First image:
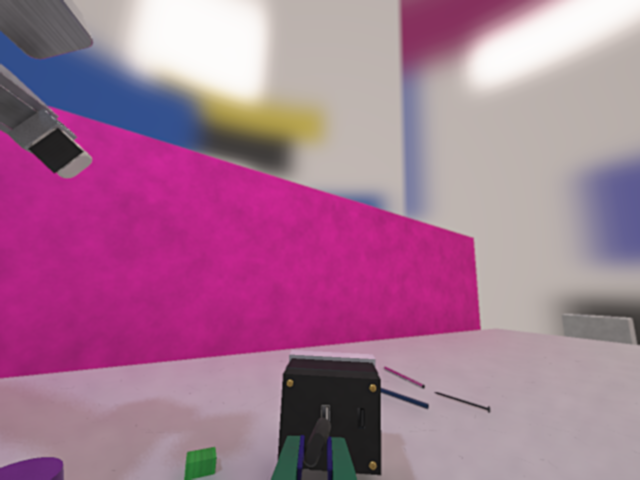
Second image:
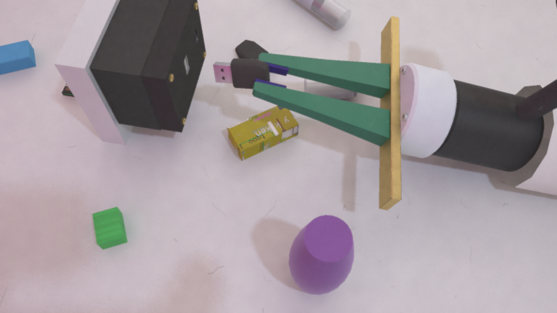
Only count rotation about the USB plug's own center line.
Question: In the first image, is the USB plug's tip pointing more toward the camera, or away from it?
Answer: away
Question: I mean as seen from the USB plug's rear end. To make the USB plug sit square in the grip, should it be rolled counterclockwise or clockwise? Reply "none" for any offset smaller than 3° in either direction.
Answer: counterclockwise
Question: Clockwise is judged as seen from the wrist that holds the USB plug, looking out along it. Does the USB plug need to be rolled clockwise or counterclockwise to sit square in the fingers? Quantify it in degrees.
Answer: counterclockwise, 27°
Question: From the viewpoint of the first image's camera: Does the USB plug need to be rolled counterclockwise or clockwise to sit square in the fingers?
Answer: counterclockwise
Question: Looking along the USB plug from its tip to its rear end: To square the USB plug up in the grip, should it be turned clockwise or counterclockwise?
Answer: clockwise
